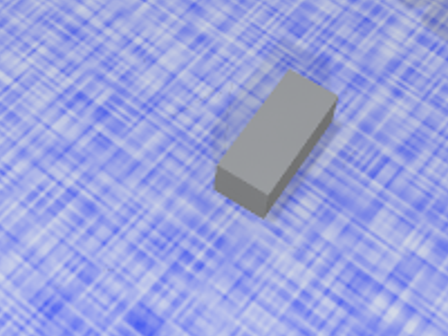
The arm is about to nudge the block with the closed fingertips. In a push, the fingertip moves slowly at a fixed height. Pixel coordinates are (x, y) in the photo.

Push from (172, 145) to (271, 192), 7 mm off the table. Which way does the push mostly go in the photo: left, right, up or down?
right

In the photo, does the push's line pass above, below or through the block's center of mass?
Below it

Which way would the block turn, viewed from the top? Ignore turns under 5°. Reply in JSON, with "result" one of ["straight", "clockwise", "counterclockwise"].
{"result": "counterclockwise"}
